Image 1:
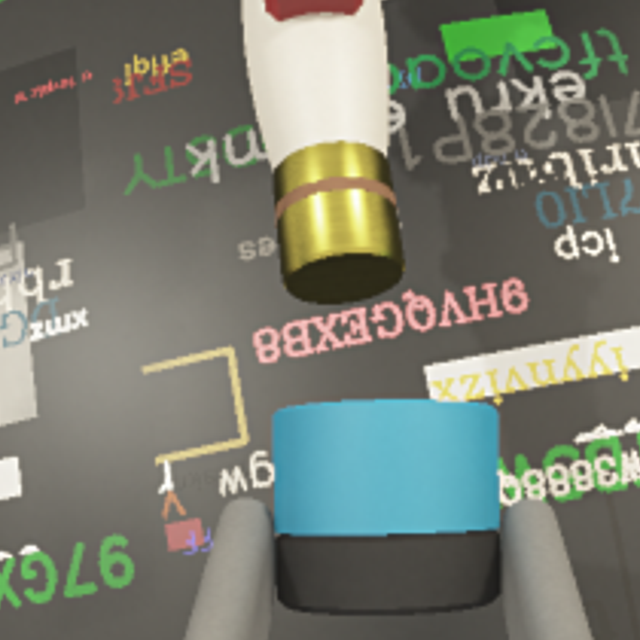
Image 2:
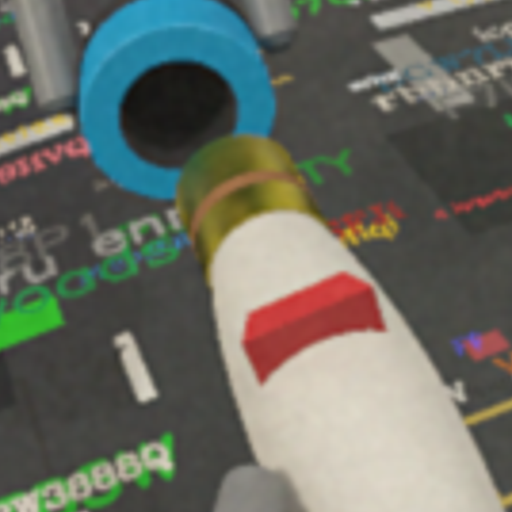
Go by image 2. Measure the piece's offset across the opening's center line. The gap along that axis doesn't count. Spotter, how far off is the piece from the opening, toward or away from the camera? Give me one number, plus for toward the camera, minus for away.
-4 mm
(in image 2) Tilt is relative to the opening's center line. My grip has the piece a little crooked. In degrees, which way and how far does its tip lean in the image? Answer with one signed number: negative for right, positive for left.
7°
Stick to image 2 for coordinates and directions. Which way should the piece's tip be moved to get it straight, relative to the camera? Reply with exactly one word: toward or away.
away
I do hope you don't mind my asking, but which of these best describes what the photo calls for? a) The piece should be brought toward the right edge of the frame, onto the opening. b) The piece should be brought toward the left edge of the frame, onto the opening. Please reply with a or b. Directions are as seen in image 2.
b
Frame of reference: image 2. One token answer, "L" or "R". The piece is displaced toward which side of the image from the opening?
R
